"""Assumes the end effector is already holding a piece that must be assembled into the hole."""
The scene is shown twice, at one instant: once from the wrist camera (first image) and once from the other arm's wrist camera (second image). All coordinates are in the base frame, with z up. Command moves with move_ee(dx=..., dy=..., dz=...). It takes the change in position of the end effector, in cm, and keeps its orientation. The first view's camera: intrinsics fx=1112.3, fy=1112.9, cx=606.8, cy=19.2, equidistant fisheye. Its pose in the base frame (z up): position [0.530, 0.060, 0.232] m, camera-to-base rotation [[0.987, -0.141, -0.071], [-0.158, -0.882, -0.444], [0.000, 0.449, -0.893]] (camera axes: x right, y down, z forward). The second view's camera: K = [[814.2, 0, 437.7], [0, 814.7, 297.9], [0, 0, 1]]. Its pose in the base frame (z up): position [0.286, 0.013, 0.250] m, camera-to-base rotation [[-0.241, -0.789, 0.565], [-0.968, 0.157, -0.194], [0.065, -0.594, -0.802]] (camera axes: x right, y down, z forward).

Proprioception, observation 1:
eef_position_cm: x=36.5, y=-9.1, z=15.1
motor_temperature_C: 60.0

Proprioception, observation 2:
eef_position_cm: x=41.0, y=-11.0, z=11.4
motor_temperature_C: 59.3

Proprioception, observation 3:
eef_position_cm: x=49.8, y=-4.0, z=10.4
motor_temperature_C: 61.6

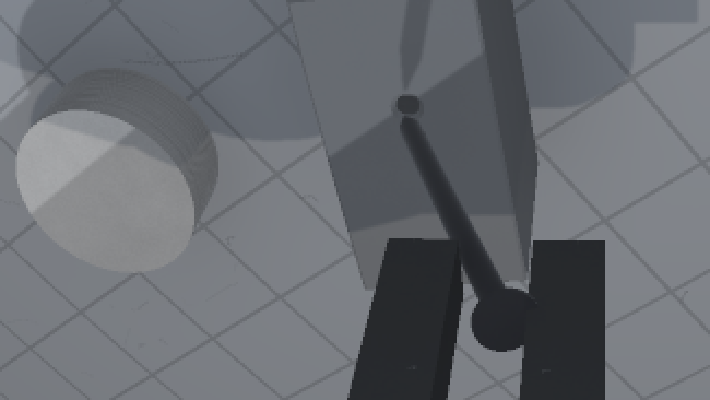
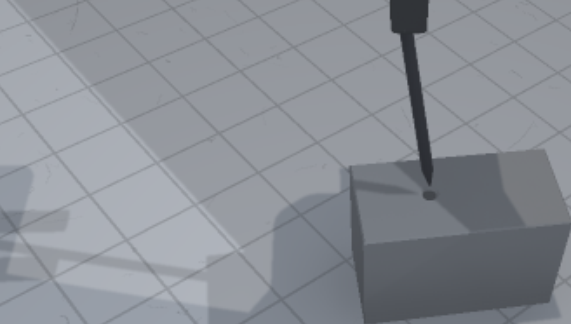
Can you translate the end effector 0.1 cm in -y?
move_ee(dx=0.0, dy=-0.1, dz=0.0)
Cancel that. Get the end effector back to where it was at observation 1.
move_ee(dx=-13.3, dy=-5.1, dz=4.7)
